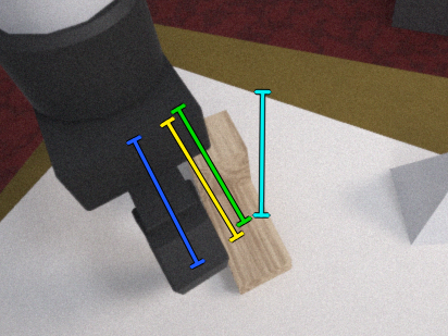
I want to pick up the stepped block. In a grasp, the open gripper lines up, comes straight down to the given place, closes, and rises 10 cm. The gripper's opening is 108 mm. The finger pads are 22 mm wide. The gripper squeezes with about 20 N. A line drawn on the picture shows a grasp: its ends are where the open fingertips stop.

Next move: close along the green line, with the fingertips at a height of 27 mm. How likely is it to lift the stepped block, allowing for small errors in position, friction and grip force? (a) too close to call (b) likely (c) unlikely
b
